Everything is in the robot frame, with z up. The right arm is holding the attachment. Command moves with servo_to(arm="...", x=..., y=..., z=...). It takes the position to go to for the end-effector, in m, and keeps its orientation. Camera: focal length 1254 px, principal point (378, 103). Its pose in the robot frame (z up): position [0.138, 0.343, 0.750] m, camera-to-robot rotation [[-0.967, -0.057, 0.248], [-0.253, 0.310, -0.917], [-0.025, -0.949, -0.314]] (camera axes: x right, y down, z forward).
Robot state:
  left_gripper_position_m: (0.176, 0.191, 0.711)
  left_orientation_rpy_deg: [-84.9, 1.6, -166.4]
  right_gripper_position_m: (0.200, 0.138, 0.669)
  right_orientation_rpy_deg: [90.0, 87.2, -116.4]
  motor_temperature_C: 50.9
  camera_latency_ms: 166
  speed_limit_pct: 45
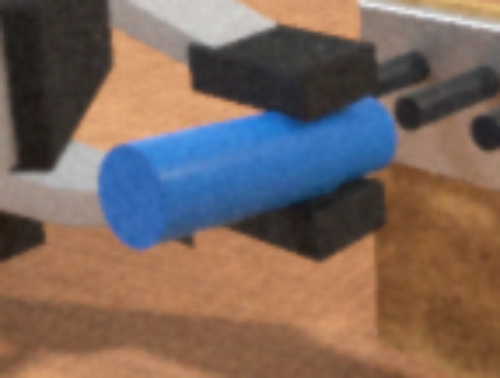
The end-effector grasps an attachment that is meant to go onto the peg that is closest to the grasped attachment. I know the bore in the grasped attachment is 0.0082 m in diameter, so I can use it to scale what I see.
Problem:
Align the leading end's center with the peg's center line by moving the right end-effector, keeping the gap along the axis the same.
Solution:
servo_to(arm="right", x=0.201, y=0.137, z=0.669)
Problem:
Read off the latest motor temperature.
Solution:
50.9 C
